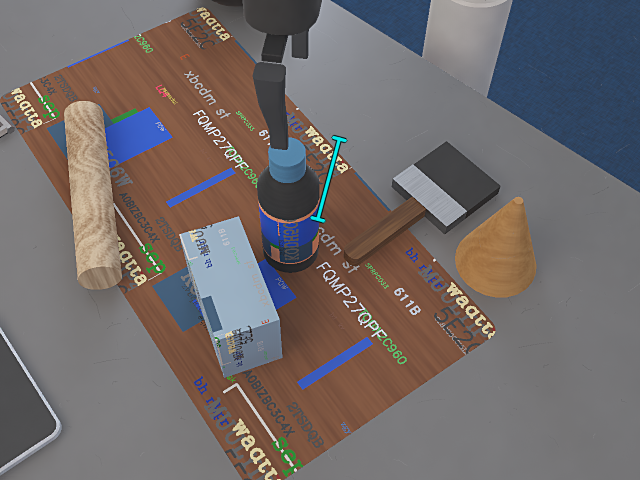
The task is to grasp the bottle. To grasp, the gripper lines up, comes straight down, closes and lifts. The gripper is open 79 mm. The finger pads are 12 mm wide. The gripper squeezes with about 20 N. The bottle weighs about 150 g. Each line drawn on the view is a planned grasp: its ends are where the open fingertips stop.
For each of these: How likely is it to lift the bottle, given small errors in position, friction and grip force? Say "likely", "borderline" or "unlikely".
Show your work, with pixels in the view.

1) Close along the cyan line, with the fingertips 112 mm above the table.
Open fingertips: [317, 219] and [339, 139]
Way in: clear.
Between the pads: nothing. They close 12 mm to the side of it.
Answer: unlikely
